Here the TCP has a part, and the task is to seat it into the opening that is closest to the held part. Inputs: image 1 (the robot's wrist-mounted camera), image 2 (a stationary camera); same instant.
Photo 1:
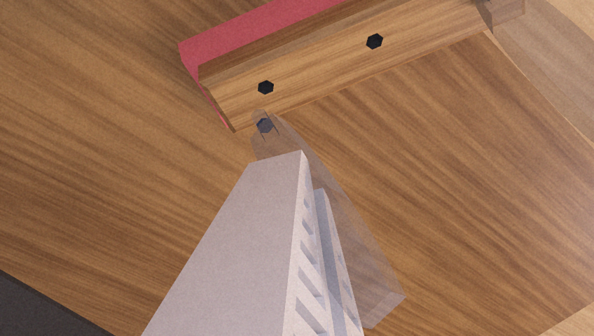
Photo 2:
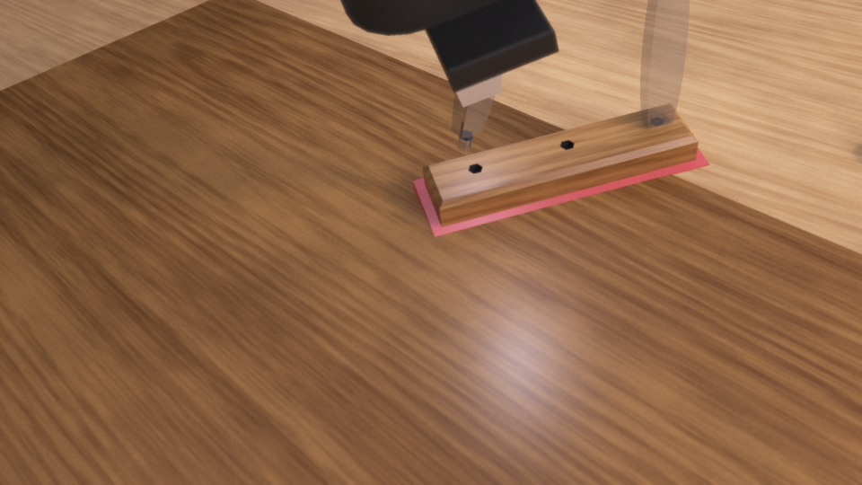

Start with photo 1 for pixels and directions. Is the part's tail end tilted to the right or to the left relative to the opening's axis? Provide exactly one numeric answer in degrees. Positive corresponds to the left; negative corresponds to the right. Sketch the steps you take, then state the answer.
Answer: Tip at x=258, y=115
50 mm back along its center line: x=355, y=270
If it were straight, that would be at x=288, y=300
The difference has a component of 70.7 px to the right
At about 5.95 px/mm, that's 70.7 / 5.95 = 11.9 mm
Its tail end leans asin(11.9 / 50) = 14° that way, so its tip points to the left
=> -14
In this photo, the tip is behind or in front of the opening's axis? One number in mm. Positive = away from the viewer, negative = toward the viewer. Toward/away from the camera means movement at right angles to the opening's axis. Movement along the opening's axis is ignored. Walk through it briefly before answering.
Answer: Photo 1: tip at x=258, y=115, opening at x=265, y=87
Photo 2: tip at x=463, y=147, opening at x=475, y=168
Let g be the gap along the axis, d the offset away from photo 1's camera, and s the offset to the right in photo 1
s ≈ -3.0 mm
In photo 1 it looks 6.1 mm out along the axis: 0.59 g + 0.81 d + 0.02 s = 6.1
In photo 2 it looks 6.4 mm out along the axis: 0.73 g - 0.69 d - 0.03 s = 6.4
Solving: g = 9.4 mm, d = 0.8 mm
=> +0.8
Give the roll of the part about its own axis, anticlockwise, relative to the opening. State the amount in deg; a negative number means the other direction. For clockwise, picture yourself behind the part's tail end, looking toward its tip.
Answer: +23
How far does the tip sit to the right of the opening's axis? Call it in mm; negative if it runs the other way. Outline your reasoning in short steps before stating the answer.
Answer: Tip at x=258, y=115, opening at x=265, y=87
Gap along the axis ≈ 9.5 mm
Pushed straight in, it lands at x=254, y=92
Its miss has a component of 11.8 px to the left
Scale that way ≈ 3.94 px/mm
Offset = 11.8 / 3.94 = 3.0 mm
=> -3.0
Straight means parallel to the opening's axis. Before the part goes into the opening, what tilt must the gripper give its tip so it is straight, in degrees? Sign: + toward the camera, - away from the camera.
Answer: +3°
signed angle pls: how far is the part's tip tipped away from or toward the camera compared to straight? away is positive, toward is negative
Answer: +3°
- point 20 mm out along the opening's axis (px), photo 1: x=275, y=139
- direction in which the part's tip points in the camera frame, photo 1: [-0.38, -0.60, 0.70]
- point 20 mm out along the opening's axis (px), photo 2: x=471, y=117
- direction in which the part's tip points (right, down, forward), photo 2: [-0.15, 0.71, 0.69]
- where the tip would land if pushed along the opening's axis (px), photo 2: x=465, y=171
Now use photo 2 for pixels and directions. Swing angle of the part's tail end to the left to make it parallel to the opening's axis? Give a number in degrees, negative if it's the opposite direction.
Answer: +14
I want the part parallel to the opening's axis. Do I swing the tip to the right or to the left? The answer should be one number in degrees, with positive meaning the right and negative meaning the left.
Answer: +14
